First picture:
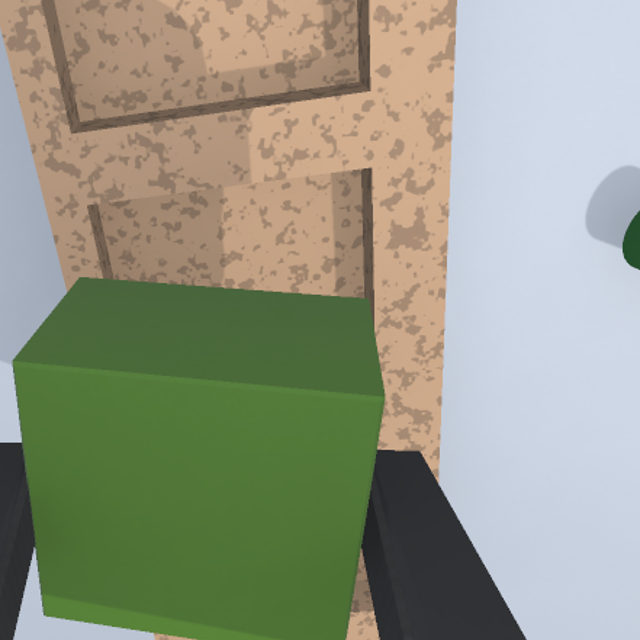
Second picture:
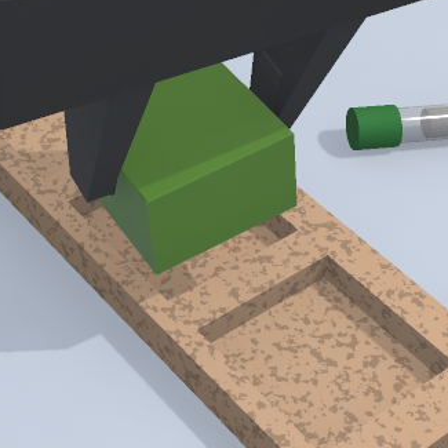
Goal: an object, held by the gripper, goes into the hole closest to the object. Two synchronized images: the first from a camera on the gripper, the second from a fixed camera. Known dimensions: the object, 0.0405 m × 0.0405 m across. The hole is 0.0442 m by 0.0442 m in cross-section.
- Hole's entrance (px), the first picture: (241, 312)
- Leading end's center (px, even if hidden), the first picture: (216, 407)
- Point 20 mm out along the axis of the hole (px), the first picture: (248, 377)
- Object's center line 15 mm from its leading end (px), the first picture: (201, 469)
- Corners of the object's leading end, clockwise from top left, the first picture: (83, 278), (365, 299), (334, 522), (97, 492)
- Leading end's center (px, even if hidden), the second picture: (186, 192)
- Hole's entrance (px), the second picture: (182, 215)
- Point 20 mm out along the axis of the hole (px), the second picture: (186, 159)
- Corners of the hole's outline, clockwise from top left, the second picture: (67, 201), (194, 141), (298, 230), (168, 301)
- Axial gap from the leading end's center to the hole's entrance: 16.7 mm
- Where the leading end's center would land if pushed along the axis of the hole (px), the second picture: (182, 239)
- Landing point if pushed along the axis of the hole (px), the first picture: (215, 350)

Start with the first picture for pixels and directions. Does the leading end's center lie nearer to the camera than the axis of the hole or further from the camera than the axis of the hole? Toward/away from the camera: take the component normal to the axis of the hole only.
Further

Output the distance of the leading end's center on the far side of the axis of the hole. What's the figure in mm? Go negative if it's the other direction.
7.3

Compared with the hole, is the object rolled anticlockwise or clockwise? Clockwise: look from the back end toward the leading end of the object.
Clockwise

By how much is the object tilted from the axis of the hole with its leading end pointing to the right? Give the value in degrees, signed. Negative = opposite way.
8

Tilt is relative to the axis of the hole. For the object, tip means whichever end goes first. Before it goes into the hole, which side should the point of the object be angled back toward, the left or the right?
It should be angled back toward the left.

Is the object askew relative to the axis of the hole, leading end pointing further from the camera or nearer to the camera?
Further

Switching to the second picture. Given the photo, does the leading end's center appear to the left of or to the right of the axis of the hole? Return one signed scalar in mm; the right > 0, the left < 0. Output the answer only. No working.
0.6
